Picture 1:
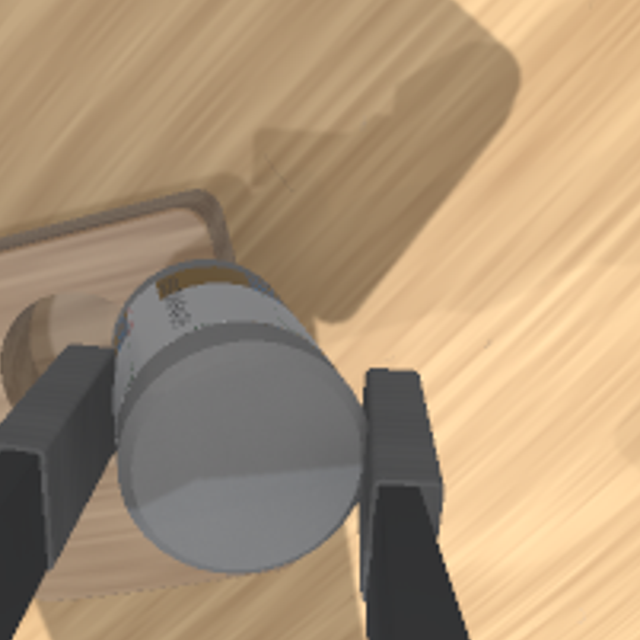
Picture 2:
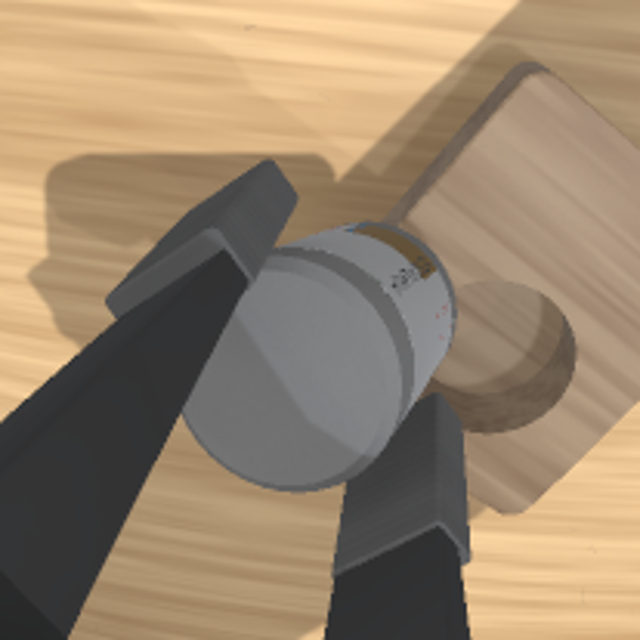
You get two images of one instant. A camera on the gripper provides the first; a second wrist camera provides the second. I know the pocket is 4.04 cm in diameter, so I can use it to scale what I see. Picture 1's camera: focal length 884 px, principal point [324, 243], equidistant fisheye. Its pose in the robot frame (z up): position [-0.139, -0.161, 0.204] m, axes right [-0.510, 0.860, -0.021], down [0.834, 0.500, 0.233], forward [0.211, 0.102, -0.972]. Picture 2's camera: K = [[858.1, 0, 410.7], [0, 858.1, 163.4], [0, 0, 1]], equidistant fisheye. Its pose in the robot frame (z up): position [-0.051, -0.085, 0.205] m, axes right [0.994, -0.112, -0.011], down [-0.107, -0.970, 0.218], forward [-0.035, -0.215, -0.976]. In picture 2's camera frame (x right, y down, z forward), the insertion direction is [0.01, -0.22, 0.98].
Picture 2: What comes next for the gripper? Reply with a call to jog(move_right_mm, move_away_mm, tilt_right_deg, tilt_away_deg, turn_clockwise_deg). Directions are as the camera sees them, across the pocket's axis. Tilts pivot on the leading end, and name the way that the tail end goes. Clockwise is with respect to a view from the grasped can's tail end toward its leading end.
jog(26.7, 18.1, 10, 11, 0)
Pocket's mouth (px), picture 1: [81, 377]
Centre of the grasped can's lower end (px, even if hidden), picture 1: [202, 347]
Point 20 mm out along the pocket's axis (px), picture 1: [55, 413]
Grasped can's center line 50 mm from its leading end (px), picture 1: [239, 444]
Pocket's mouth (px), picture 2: [491, 360]
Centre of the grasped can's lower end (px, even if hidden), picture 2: [370, 308]
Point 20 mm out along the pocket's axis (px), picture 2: [498, 400]
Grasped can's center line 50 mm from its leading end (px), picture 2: [295, 366]
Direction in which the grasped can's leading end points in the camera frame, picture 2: [0.20, -0.03, 0.98]
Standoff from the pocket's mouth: 9.7 mm
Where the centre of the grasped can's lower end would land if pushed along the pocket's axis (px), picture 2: [373, 292]
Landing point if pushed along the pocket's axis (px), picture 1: [209, 332]
